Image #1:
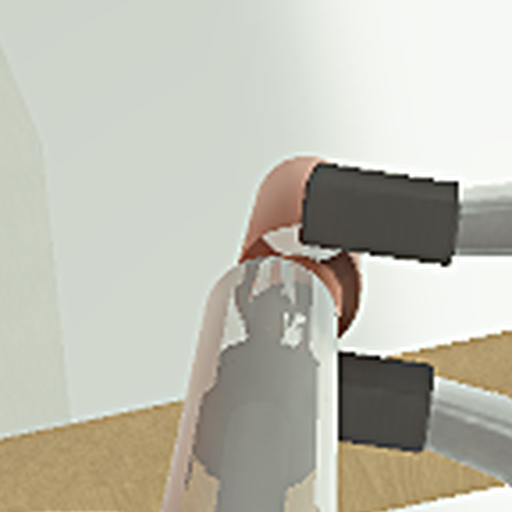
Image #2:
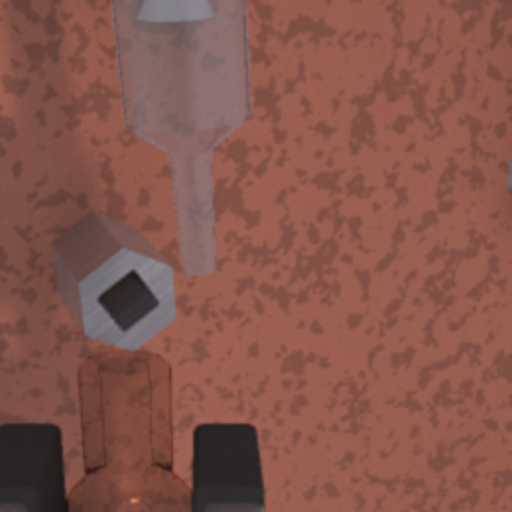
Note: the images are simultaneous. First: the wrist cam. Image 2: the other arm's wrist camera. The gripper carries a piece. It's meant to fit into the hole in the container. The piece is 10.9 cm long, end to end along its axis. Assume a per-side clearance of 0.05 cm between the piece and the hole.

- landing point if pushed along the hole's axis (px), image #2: (199, 357)
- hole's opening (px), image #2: (124, 365)
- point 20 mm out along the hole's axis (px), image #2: (116, 178)
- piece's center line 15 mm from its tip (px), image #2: (188, 123)
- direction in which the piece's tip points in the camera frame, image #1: [-0.03, -0.44, 0.90]
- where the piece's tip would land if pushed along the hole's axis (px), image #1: (279, 252)
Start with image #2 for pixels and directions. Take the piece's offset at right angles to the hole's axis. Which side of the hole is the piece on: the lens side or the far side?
the far side
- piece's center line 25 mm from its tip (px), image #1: (266, 356)
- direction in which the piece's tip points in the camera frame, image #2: [0.07, 0.87, 0.50]
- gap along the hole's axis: 10 mm
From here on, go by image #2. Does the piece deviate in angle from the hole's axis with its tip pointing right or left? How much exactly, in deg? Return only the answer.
4 degrees right
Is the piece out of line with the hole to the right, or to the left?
right
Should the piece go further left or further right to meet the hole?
left
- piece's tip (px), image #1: (276, 273)
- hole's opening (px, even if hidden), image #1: (292, 328)
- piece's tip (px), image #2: (199, 270)
